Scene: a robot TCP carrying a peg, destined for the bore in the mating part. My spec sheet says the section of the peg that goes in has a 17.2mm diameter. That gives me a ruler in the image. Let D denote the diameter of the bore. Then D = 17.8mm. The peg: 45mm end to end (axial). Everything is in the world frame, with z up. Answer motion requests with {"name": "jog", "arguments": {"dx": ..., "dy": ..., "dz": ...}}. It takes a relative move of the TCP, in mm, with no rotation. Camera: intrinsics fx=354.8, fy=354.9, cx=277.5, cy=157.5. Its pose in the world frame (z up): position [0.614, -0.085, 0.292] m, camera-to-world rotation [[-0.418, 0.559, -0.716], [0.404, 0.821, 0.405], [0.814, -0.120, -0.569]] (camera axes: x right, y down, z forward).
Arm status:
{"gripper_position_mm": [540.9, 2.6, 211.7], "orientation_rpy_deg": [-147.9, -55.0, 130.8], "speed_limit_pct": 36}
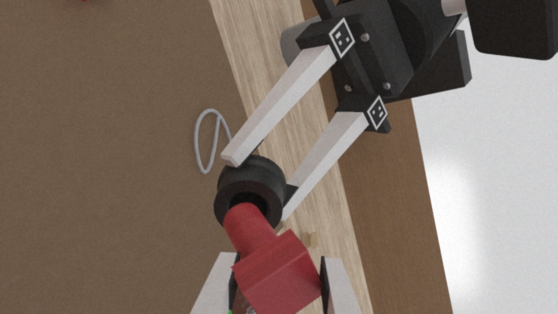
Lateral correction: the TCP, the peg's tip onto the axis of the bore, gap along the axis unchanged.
{"name": "jog", "arguments": {"dx": -0.8, "dy": 0.6, "dz": 1.7}}
